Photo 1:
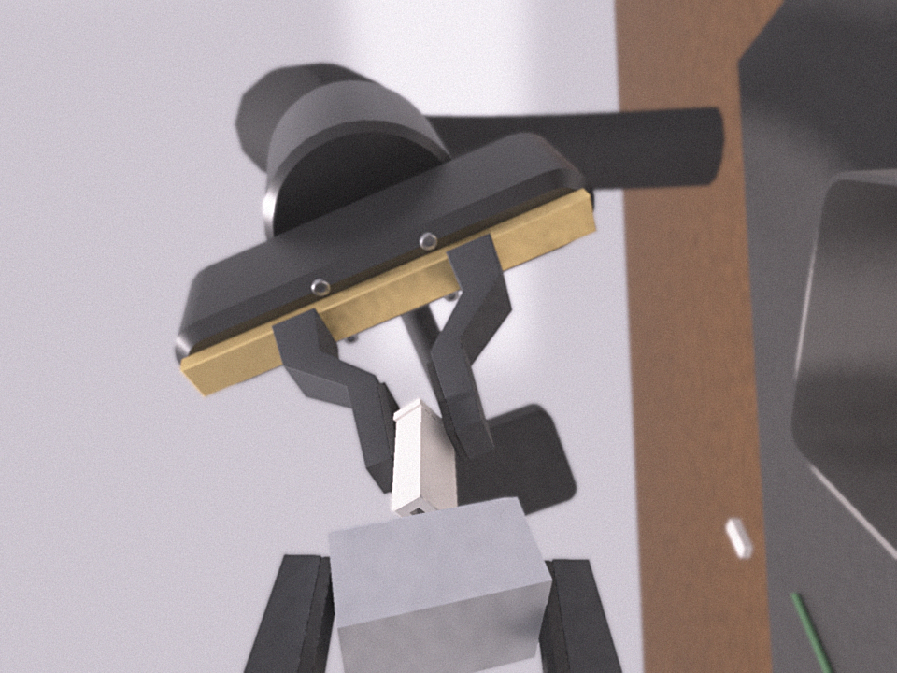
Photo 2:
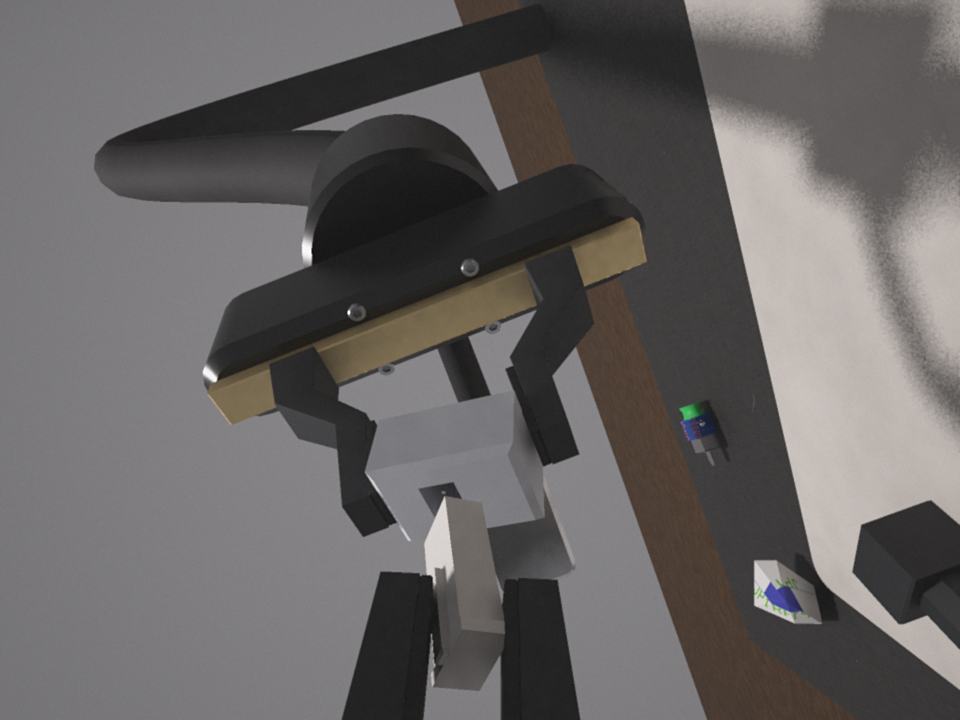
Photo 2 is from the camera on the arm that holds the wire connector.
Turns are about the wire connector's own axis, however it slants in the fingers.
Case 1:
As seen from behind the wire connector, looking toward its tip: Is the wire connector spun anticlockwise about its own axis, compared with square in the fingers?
no
